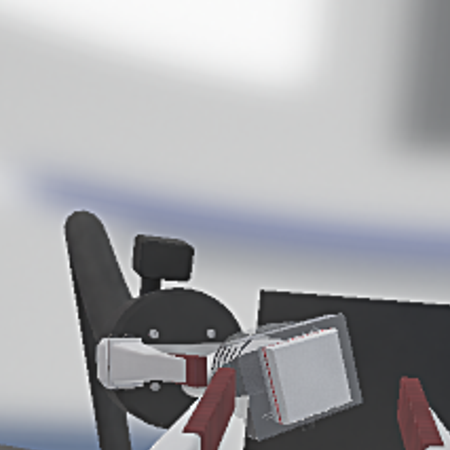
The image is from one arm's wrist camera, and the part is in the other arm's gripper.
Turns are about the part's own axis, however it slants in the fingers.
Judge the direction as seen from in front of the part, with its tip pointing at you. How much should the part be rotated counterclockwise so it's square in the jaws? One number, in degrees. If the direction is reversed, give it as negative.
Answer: -13
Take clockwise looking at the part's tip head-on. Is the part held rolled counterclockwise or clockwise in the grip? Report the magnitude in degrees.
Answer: counterclockwise, 13 deg
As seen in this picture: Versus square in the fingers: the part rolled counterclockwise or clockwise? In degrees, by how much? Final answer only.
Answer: counterclockwise, 13 deg
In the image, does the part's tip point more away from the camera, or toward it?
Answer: toward
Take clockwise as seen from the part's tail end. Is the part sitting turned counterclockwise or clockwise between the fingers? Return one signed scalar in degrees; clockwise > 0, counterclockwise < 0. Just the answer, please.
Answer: 13
